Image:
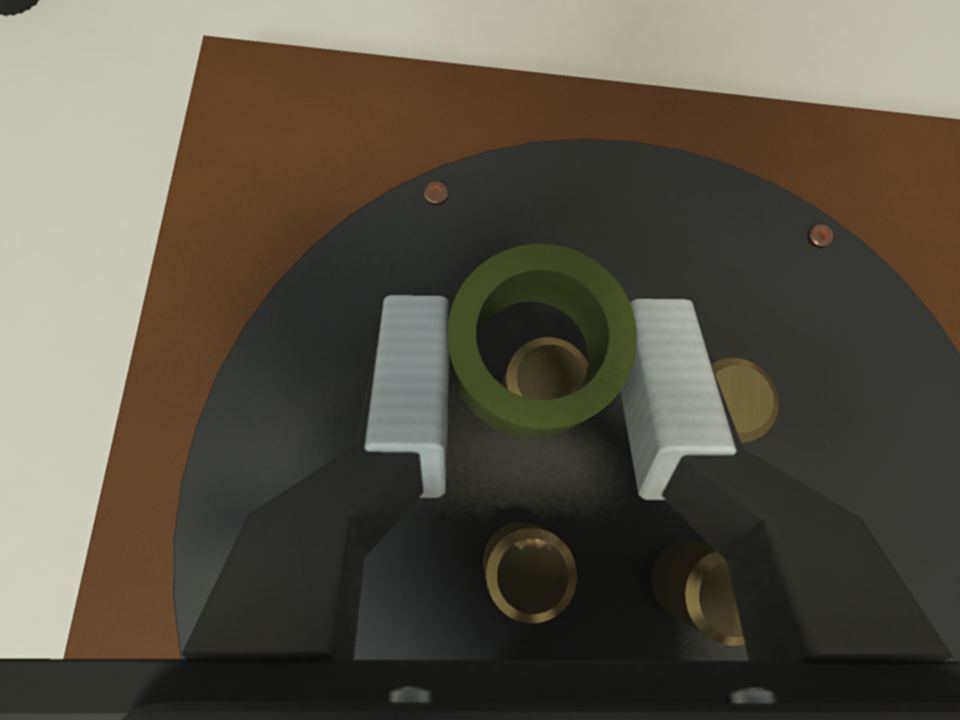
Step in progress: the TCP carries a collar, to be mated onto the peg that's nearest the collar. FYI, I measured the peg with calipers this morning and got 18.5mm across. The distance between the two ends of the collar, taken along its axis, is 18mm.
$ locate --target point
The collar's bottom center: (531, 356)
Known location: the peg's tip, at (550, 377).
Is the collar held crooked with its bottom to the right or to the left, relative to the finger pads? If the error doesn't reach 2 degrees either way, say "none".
none
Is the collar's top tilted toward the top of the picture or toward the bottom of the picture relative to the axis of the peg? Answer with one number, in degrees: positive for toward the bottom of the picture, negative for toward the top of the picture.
0
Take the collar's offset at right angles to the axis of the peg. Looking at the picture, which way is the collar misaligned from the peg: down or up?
Up
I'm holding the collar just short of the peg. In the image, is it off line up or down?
up
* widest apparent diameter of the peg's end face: 68 px
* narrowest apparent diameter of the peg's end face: 66 px
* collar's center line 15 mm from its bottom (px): (540, 337)
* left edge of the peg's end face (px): (516, 377)
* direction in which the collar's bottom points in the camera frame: [-0.02, 0.20, 0.98]
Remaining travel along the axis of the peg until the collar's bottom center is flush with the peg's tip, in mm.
Can't tell exactly from nearly end-on: probably 7 to 21 mm. A look from the side would settle it.
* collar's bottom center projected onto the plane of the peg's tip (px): (522, 373)
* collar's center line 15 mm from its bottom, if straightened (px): (540, 337)
